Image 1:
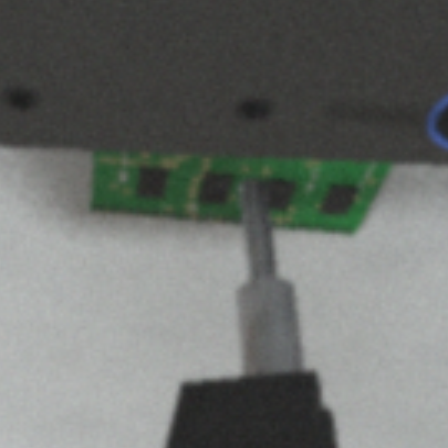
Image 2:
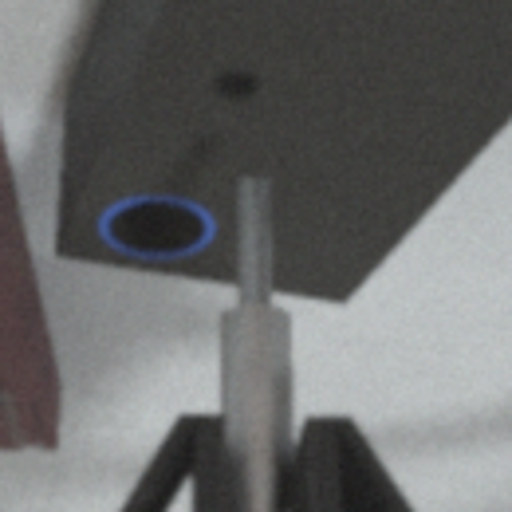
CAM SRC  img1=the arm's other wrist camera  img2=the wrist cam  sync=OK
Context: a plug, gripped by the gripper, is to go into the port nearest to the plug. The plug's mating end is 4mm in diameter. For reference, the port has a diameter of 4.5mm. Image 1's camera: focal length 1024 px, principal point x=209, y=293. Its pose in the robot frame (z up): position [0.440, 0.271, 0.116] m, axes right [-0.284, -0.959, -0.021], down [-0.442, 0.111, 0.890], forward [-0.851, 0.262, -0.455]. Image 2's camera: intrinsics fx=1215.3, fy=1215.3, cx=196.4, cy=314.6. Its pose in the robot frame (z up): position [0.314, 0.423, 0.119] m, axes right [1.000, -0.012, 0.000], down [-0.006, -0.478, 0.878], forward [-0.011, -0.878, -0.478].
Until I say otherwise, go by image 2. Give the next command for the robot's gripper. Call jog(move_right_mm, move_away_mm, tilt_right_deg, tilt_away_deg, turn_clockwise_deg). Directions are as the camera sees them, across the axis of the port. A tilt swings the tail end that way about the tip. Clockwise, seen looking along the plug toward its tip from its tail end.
jog(-1.8, -0.3, 1, -5, 0)
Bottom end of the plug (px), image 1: x=252, y=182
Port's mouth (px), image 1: x=254, y=109
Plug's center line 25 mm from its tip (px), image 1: x=270, y=337
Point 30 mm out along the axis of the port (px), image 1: x=254, y=283
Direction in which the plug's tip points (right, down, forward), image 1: [-0.07, -0.88, 0.47]
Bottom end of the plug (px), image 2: x=253, y=180
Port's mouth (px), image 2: x=236, y=85
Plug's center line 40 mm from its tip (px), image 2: x=258, y=505
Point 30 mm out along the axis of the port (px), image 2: x=241, y=291
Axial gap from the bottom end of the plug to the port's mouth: 14 mm
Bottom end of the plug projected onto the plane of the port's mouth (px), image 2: x=250, y=86
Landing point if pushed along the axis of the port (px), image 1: x=253, y=102
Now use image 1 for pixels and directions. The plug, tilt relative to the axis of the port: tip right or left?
Left
